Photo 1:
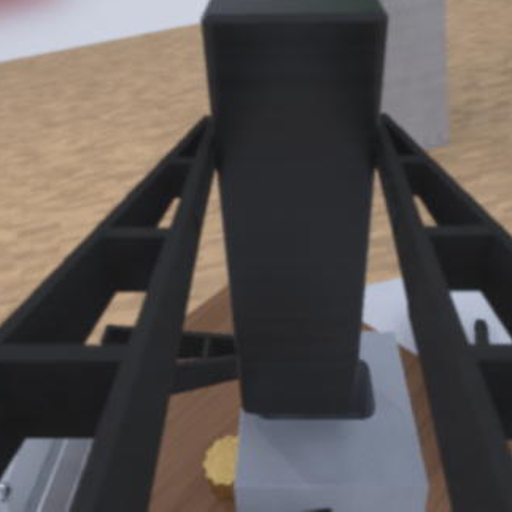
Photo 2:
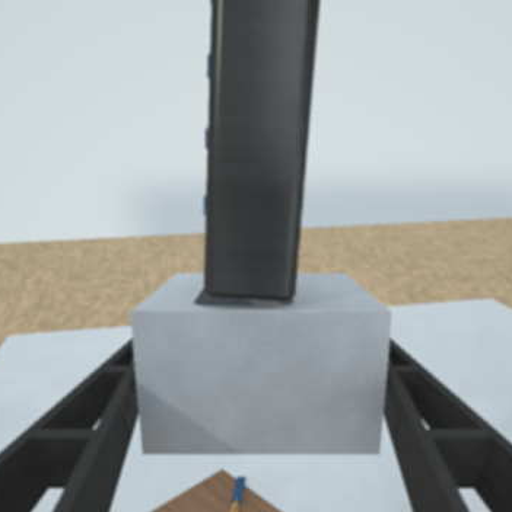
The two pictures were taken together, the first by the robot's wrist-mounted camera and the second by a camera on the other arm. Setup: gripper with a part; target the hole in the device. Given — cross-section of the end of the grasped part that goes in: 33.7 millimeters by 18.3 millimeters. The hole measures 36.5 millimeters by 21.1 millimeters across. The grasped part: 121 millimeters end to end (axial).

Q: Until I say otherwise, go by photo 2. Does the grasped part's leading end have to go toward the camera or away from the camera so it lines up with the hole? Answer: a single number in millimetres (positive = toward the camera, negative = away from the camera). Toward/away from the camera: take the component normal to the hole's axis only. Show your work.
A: Photo 2: tip at (250, 286), hole at (245, 290)
Photo 1: tip at (298, 386), hole at (313, 387)
Let g be the gap along the axis, d the offset away from photo 2's camera, and s the offset to the right in photo 2
s ≈ 1.1 mm
In photo 2 it looks 0.9 mm out along the axis: 0.98 g + 0.17 d = 0.9
In photo 1 it looks -4.9 mm across the axis (right is positive): 1.0 d + 0.07 s = -4.9
Solving: g = 1.8 mm, d = -5.0 mm
Final answer: -5.0
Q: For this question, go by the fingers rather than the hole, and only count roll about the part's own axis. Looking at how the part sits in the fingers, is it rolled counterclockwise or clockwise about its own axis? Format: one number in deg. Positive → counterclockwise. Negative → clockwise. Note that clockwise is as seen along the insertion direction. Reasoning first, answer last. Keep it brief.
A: Across its tip, its midline runs from (215, 284) to (285, 288)
Square in the fingers, that would run from (215, 284) to (285, 288)
So it's rolled about 0°
Final answer: 0
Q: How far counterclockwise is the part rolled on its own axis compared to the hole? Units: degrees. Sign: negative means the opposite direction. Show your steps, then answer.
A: Across its tip, its midline runs from (215, 284) to (285, 288)
Matched to the hole, that would run from (215, 284) to (285, 288)
So it's rolled about 0°
Final answer: 0
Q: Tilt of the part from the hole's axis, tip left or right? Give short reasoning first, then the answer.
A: Tip at (250, 286)
50 mm back along its center line: (265, 33)
If it were straight, that would be at (248, 32)
The difference has a component of 16.0 px right
At about 5.12 px/mm, that's 16.0 / 5.12 = 3.1 mm
Its rear end leans asin(3.1 / 50) = 4° that way, so its tip points left
Final answer: left
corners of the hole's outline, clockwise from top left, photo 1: (257, 358), (368, 358), (377, 419), (253, 419)
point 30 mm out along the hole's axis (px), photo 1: (314, 317)
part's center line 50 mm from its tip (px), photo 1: (296, 270)
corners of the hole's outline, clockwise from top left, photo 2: (209, 278), (286, 278), (295, 306), (190, 306)
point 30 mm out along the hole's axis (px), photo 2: (244, 154)
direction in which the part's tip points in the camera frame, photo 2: [-0.06, 0.95, 0.29]
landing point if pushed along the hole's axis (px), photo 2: (250, 294)
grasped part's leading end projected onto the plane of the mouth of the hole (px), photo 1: (298, 390)
